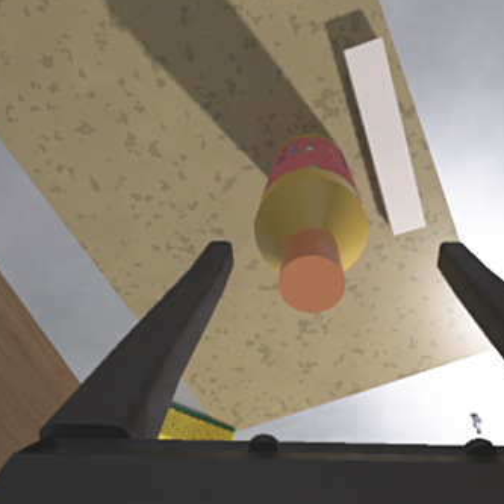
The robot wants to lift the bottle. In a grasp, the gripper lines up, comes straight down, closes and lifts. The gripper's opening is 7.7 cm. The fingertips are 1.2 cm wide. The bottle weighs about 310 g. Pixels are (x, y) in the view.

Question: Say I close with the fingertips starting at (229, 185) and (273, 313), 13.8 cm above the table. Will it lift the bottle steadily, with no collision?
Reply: No.
